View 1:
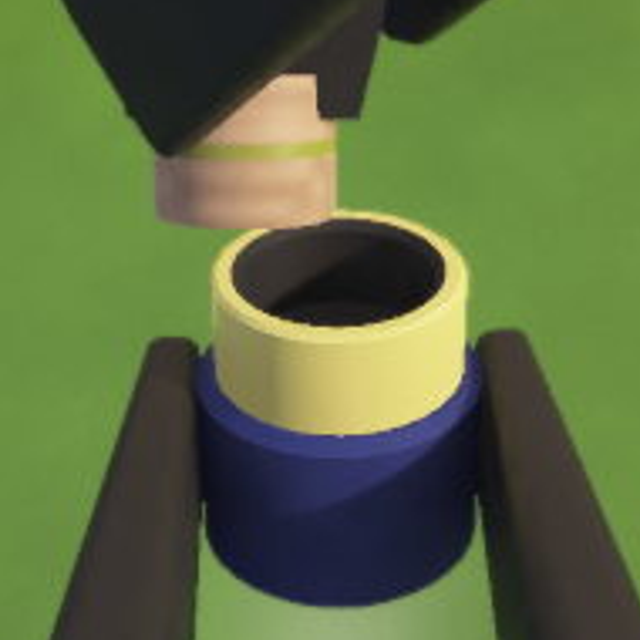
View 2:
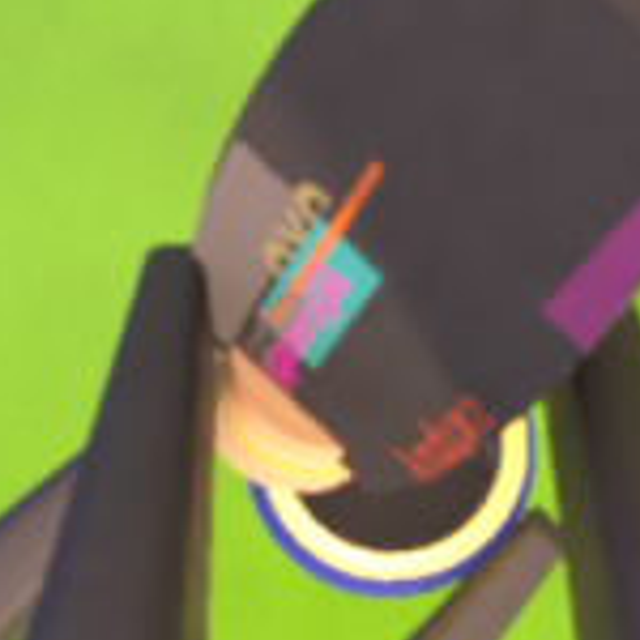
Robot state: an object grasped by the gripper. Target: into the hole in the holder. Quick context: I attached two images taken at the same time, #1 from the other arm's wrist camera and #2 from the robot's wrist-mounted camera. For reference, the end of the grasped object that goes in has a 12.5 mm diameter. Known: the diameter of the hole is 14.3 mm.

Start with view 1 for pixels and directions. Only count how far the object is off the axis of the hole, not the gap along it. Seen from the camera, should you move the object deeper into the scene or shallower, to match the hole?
Deeper
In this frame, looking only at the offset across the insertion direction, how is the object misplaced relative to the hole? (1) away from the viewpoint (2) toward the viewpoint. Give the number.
2
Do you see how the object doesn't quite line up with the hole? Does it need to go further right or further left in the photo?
It needs to go further right.
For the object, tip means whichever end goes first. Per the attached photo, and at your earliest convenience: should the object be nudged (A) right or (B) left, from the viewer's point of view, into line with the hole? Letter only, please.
A
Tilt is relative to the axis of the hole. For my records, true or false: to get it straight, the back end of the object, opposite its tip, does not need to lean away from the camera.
True
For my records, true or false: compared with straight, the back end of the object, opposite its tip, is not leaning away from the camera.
False
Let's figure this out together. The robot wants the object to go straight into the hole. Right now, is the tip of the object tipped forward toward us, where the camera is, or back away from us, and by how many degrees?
Forward toward us, 20 degrees.
